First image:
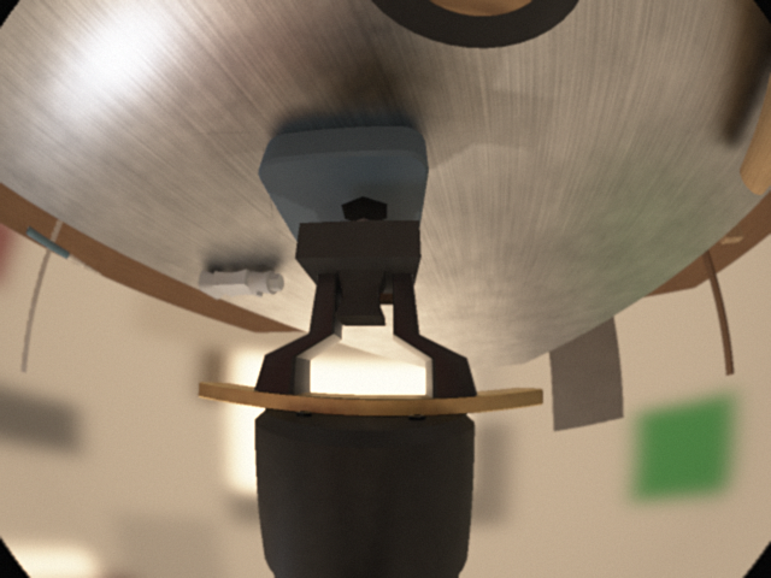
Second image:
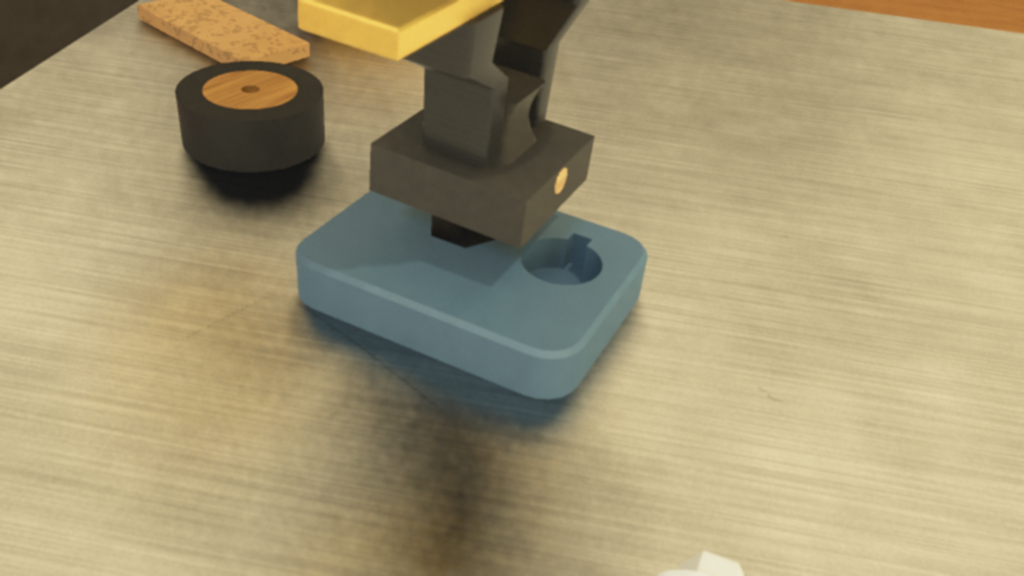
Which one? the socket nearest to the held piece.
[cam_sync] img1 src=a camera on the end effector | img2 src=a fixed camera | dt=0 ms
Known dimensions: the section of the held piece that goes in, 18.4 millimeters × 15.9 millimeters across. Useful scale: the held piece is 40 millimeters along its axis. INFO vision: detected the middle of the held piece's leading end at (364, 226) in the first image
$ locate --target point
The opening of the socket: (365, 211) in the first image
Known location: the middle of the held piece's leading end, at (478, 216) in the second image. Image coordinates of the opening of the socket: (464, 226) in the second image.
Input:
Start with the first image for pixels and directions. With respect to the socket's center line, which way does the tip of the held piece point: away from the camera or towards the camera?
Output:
Towards

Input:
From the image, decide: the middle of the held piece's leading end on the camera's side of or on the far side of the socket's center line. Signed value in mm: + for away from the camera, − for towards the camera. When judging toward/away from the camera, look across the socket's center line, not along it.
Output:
4.0

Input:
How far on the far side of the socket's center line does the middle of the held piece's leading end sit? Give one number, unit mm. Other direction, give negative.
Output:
4.0

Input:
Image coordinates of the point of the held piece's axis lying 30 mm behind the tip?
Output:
(362, 296)

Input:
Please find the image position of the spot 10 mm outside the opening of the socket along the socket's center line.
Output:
(364, 232)

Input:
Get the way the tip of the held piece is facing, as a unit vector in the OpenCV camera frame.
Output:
[0.00, -0.95, 0.32]

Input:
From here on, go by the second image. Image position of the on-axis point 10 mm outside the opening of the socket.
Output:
(466, 195)

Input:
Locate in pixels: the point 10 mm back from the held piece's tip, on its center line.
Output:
(481, 184)

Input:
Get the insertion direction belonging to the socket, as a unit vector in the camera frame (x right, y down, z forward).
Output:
[-0.09, 0.81, 0.59]

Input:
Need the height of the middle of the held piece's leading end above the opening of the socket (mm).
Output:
5.0 mm

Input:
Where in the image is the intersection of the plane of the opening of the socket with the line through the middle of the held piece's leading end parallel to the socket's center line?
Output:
(477, 231)

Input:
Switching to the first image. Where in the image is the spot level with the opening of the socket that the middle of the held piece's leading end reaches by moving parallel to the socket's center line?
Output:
(365, 216)
